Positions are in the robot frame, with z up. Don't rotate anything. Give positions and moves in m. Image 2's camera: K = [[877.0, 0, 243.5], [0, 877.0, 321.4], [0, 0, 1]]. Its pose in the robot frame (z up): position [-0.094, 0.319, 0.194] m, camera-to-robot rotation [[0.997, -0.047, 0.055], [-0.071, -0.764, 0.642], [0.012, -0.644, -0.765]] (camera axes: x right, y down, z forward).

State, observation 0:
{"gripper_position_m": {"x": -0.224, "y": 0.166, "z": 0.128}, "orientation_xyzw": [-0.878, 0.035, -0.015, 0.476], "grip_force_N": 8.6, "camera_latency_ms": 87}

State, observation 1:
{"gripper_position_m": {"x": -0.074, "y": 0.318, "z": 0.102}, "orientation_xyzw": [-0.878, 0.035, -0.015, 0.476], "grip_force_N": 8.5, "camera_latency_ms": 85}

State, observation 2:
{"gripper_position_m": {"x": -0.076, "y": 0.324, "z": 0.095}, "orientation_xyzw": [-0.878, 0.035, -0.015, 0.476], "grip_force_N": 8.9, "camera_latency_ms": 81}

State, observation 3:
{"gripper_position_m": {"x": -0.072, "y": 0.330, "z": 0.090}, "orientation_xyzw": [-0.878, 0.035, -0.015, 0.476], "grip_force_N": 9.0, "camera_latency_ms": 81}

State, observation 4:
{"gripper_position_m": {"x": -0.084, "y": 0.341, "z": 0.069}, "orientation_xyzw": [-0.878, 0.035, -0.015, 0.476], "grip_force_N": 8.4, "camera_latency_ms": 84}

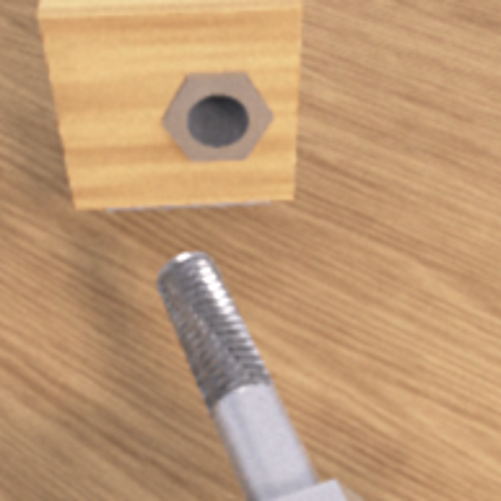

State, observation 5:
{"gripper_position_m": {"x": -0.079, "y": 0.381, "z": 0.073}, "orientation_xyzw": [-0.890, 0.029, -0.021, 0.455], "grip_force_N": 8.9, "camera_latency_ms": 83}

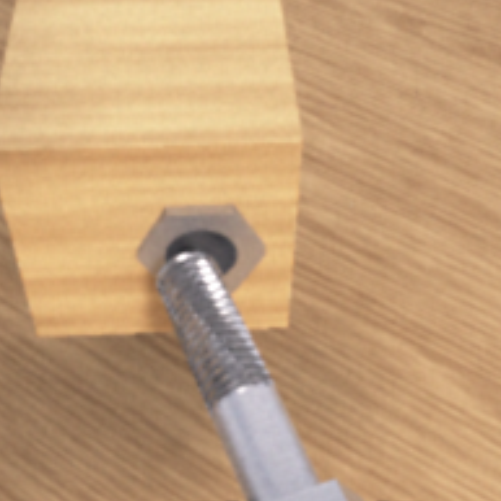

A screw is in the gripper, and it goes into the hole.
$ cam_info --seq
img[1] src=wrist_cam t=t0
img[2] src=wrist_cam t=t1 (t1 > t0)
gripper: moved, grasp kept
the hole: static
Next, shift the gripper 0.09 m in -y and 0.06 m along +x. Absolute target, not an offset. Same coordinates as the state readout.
{"x": -0.019, "y": 0.291, "z": 0.073}
